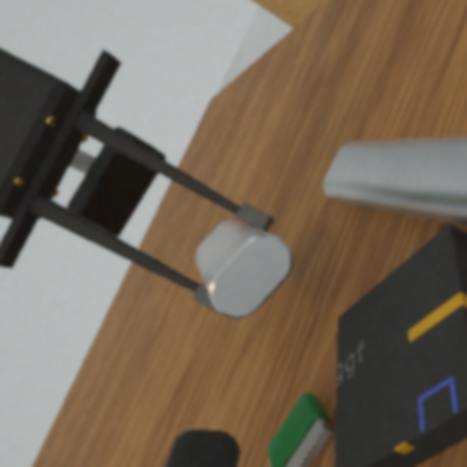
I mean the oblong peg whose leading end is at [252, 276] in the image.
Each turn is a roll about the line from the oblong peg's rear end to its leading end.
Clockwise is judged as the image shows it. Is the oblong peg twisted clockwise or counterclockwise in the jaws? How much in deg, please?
Clockwise, 15 degrees
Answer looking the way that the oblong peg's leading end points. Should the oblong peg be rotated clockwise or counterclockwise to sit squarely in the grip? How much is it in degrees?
Clockwise, 15 degrees
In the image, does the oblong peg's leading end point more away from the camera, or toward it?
Toward
